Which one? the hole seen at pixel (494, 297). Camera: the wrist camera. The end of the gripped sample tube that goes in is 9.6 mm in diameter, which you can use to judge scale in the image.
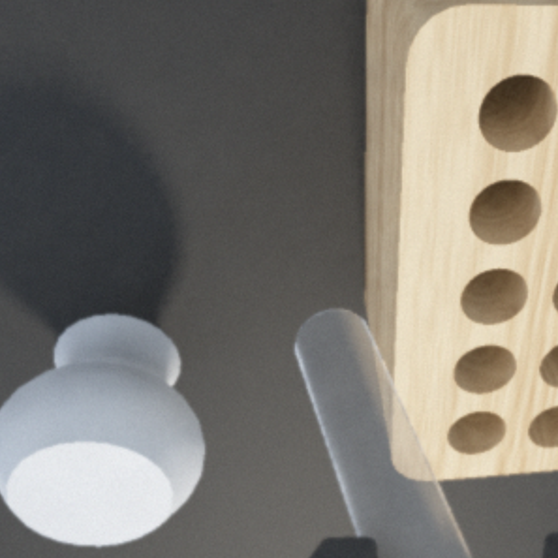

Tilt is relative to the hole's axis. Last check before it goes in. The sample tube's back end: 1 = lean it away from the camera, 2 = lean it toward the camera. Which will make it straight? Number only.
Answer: 2

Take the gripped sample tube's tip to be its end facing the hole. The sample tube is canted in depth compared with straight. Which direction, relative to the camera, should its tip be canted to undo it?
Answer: Away from the camera

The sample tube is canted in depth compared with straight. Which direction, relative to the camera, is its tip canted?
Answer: Toward the camera

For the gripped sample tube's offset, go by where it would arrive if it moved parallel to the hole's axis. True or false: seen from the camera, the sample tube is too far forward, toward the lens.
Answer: True

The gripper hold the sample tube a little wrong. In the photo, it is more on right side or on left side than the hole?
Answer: Left side

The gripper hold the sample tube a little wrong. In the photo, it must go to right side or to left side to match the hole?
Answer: Right side

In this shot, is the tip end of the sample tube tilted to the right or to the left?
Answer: It's tilted to the left.

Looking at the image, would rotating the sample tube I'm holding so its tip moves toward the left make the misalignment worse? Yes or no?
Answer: Yes
